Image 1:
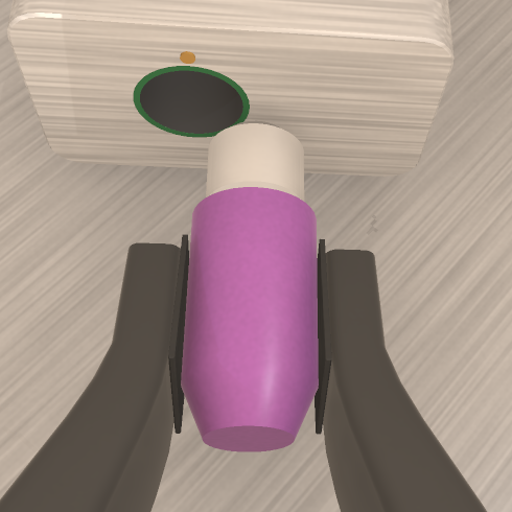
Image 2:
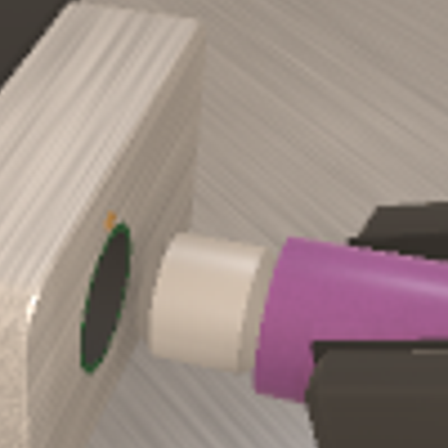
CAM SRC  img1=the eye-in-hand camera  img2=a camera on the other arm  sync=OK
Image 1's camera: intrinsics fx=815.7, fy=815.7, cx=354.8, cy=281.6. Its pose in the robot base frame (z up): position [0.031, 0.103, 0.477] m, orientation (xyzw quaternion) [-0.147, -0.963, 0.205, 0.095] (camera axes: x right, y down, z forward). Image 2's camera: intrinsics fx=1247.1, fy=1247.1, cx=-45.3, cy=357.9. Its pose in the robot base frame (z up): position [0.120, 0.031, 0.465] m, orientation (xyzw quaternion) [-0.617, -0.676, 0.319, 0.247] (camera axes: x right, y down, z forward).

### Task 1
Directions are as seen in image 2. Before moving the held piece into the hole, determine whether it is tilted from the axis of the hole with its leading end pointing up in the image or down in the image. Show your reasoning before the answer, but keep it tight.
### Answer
Leading end at (150, 291)
20 mm back along its center line: (330, 326)
If it were straight, that would be at (329, 331)
The difference has a component of 5.1 px up in the image
At about 9.38 px/mm, that's 5.1 / 9.38 = 0.5 mm
Its back end leans asin(0.5 / 20) = 1° that way, so its leading end points down in the image
Answer: Down
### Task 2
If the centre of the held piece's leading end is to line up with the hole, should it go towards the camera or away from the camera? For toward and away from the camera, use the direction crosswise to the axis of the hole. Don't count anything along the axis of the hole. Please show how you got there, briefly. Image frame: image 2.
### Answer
Image 2: leading end at (150, 291), hole at (106, 298)
Image 1: leading end at (256, 141), hole at (192, 103)
Let g be the gap along the axis, d the offset away from image 2's camera, and s the offset downward in image 2
s ≈ -1.9 mm
In image 2 it looks 4.6 mm out along the axis: 0.97 g + 0.24 d = 4.6
In image 1 it looks 9.9 mm across the axis (right is positive): 0.82 d - 0.58 s = 9.9
Solving: g = 2.1 mm, d = 10.7 mm
Answer: Towards
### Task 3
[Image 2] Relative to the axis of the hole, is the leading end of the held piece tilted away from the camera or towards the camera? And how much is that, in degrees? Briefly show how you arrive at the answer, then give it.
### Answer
If it were straight, the held piece would be seen about 78° from end-on
It's seen about 77° from end-on
Its back end leans 78 - 77 = 1° towards the camera, so its leading end points away from the camera
Answer: 1° away
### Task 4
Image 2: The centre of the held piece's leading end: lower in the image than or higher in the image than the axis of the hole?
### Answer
Higher
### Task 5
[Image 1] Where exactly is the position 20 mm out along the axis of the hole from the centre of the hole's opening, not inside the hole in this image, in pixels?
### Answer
(183, 225)
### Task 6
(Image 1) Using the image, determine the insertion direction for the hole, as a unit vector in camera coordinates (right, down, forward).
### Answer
[-0.03, -0.91, 0.42]
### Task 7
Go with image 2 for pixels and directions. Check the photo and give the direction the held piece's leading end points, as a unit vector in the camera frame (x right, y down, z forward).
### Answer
[-0.91, -0.21, 0.36]
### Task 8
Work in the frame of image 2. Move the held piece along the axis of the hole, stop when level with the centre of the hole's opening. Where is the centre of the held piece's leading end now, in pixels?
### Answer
(132, 287)
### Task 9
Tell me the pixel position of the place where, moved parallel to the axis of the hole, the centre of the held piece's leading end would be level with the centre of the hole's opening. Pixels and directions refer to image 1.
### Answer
(257, 130)
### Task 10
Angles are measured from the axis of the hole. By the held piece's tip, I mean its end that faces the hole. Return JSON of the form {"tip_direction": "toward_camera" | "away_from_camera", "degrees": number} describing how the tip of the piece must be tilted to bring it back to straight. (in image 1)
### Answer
{"tip_direction": "toward_camera", "degrees": 2}
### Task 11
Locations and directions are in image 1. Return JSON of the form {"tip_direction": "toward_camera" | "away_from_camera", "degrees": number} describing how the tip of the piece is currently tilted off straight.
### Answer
{"tip_direction": "away_from_camera", "degrees": 2}
